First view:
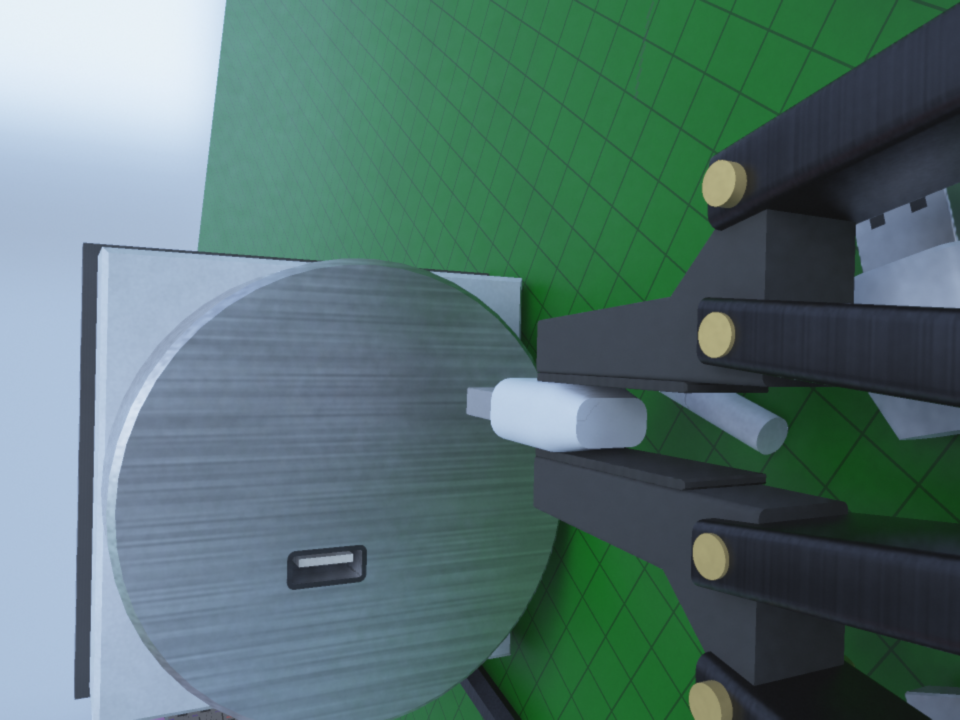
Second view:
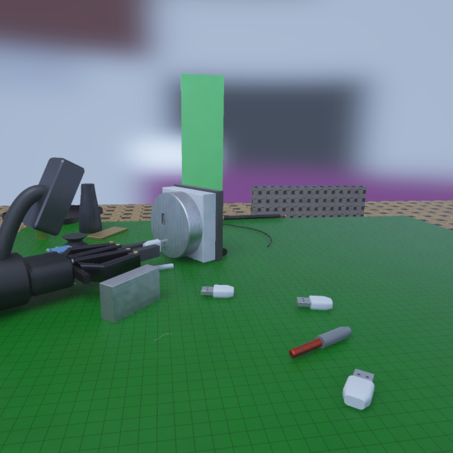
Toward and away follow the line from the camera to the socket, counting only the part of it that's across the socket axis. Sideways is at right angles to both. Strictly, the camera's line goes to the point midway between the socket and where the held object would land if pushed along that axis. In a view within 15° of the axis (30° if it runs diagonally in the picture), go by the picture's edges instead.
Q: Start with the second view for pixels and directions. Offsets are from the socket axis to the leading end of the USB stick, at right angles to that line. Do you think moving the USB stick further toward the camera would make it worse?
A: Yes
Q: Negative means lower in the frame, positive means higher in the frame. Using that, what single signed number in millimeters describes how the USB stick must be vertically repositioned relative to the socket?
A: +31.9 mm
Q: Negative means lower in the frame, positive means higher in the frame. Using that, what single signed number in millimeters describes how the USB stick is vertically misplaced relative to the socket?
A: -31.9 mm
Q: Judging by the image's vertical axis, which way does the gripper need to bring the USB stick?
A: Up
